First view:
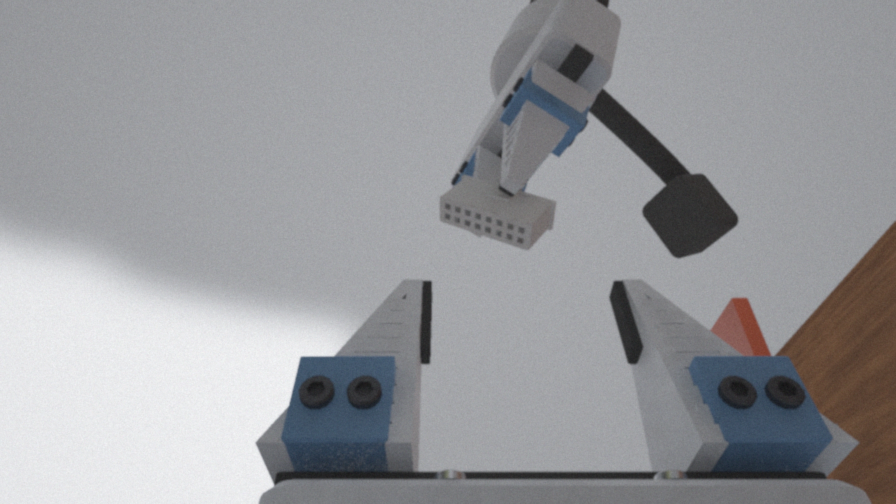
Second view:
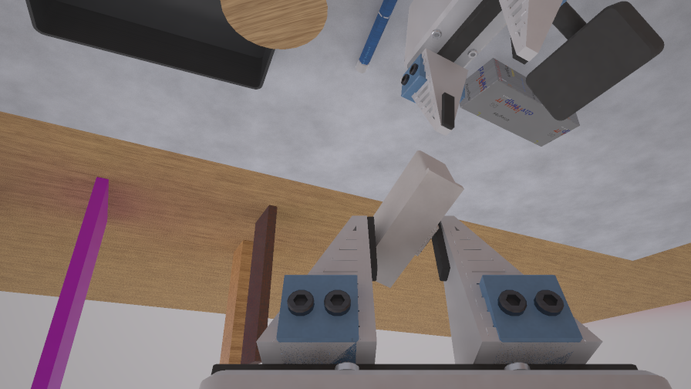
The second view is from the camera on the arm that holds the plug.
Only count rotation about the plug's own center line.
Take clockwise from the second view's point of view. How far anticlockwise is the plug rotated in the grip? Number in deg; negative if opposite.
-29
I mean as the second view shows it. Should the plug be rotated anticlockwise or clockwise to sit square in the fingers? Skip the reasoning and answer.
Anticlockwise
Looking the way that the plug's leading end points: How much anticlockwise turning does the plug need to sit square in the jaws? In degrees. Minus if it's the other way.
29
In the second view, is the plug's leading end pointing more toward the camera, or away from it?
Away
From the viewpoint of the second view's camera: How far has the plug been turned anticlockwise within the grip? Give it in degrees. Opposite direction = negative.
-29
